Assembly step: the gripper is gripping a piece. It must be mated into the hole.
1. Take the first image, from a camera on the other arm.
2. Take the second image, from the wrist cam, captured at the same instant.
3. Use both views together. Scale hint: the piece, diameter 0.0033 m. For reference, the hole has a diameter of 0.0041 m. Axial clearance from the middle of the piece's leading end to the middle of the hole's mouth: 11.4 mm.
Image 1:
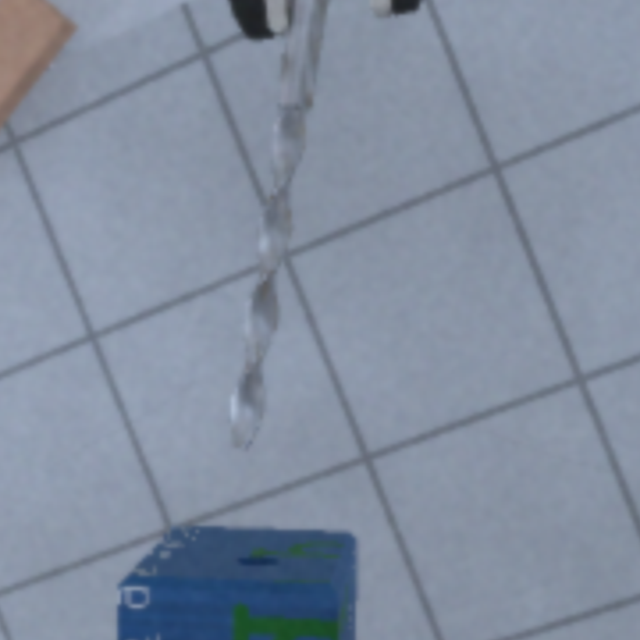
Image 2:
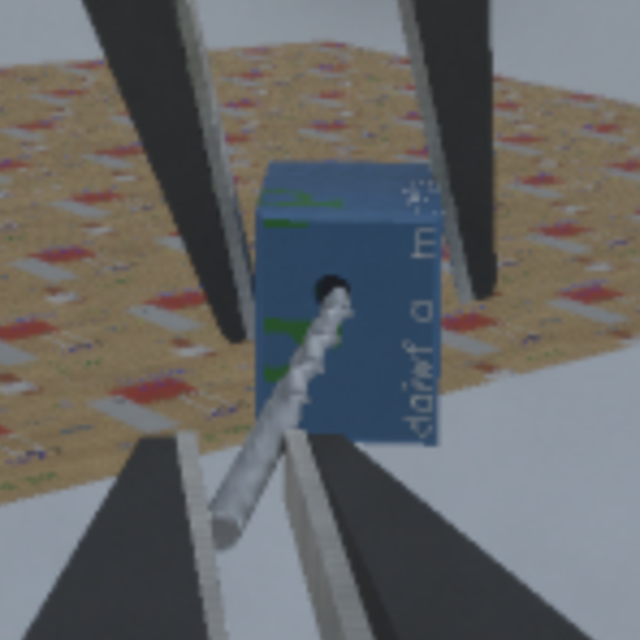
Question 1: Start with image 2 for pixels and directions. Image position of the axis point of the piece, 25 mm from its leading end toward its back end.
[297, 385]
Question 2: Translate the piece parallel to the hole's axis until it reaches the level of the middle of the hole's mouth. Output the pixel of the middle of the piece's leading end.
[344, 271]
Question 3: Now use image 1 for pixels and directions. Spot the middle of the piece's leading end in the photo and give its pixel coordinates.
[240, 447]
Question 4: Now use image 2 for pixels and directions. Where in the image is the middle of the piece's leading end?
[342, 301]
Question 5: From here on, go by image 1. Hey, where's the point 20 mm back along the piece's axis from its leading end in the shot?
[273, 234]
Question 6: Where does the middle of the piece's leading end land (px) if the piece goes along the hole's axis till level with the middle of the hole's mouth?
[240, 566]
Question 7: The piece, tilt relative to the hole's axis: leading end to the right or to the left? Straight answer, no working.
Left
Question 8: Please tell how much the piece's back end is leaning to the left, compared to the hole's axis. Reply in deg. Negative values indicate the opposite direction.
-8
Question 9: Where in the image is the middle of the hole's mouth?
[257, 561]
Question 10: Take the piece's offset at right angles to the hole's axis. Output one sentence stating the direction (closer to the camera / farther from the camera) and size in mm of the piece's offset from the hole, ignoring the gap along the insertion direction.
The piece is 2.2 mm closer to the camera.
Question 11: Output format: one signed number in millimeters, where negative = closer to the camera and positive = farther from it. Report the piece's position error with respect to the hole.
-2.2
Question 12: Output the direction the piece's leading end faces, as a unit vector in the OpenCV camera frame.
[-0.14, 0.98, 0.13]
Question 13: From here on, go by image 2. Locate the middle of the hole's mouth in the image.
[331, 292]
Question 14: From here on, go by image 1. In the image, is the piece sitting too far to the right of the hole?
No
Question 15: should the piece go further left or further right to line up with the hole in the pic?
further right
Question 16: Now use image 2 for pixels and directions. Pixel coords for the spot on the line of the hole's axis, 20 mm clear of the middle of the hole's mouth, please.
[327, 349]
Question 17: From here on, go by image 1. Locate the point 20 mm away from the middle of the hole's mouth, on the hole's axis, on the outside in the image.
[258, 353]
